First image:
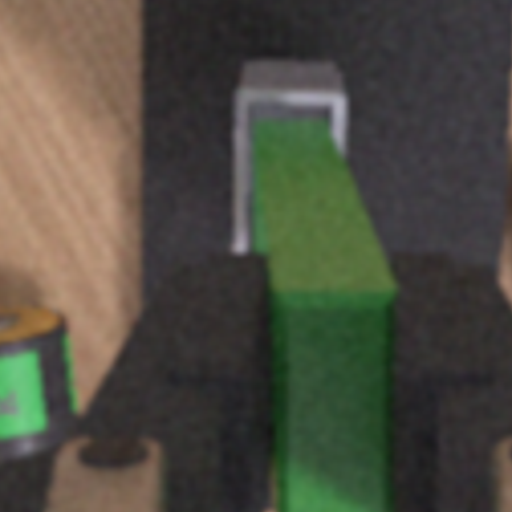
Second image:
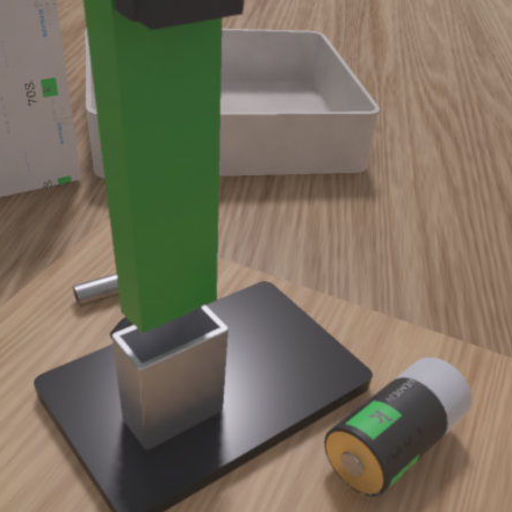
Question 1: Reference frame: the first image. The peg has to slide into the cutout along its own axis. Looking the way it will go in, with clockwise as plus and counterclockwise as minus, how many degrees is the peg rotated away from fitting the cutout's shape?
-2°
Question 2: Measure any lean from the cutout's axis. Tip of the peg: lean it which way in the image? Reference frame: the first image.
Right
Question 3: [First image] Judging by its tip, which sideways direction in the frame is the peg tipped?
Left
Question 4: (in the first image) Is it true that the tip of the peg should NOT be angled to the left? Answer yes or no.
yes
